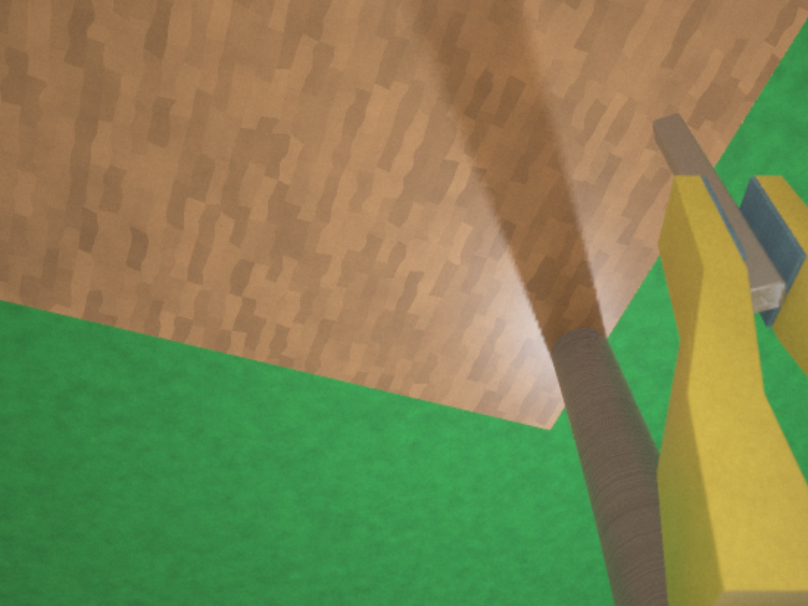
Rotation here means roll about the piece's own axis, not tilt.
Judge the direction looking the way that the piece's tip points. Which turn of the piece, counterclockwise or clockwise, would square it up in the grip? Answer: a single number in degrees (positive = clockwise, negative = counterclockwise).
19
